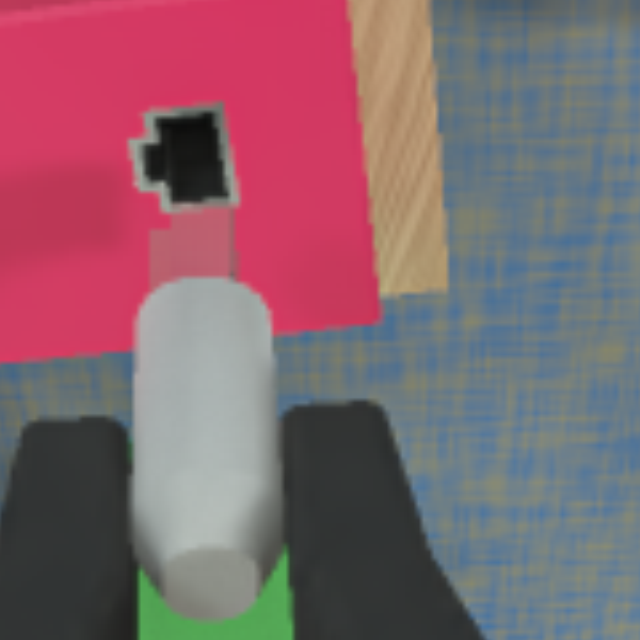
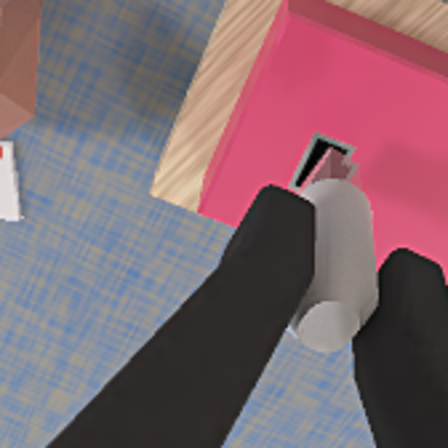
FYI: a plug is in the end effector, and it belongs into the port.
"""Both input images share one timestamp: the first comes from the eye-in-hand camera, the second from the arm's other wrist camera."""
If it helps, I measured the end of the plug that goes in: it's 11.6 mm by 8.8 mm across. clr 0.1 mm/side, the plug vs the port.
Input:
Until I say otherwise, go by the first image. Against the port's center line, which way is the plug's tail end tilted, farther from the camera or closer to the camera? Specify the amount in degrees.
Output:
0°
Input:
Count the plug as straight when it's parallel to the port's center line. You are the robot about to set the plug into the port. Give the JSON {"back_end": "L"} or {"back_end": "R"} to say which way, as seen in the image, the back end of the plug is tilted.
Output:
{"back_end": "R"}
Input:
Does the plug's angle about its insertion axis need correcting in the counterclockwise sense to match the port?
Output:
Yes.
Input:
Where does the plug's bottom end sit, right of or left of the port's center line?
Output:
Right
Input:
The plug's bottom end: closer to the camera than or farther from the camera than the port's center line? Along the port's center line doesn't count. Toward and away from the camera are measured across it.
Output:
Farther
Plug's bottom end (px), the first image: (201, 246)
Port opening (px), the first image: (192, 159)
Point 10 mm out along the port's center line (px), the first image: (190, 210)
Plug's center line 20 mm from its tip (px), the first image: (203, 368)
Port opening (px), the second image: (321, 167)
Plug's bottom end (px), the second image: (327, 177)
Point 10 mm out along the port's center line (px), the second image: (322, 191)
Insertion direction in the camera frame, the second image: [-0.01, -0.43, 0.90]
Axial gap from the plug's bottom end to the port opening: 11.3 mm
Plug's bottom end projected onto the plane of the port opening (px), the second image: (326, 151)
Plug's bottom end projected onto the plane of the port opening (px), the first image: (202, 186)
